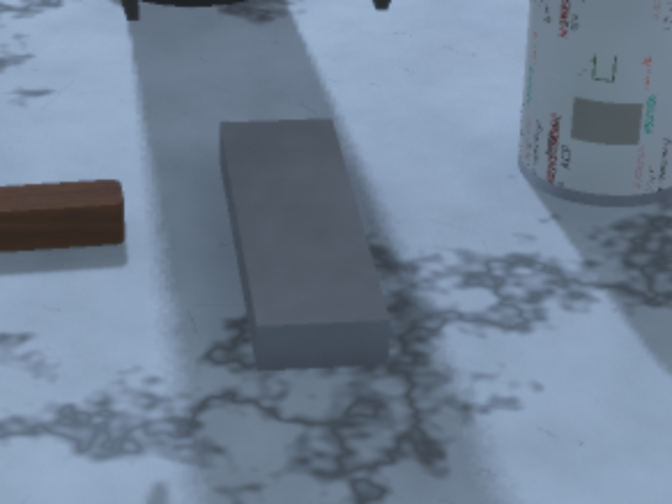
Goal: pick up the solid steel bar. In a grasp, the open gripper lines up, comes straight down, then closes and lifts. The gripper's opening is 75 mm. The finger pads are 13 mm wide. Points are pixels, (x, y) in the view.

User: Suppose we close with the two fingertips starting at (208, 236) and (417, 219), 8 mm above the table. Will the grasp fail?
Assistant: No
